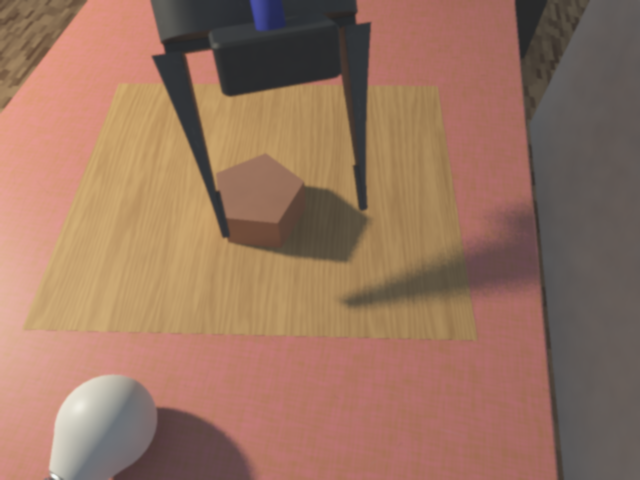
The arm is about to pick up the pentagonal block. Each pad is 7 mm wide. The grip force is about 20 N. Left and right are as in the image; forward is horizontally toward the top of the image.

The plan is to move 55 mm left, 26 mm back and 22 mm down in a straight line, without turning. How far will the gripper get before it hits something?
All the way
